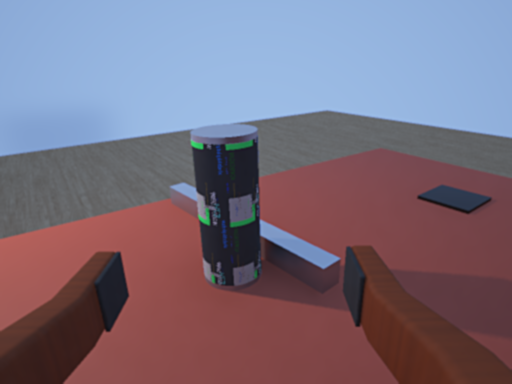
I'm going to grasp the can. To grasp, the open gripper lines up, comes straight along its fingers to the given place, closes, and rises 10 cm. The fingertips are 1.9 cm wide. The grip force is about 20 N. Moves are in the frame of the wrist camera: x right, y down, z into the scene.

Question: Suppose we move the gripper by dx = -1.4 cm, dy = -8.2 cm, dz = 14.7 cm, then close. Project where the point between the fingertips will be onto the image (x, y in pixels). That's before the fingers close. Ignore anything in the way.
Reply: [228, 123]

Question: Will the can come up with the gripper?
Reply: Yes.
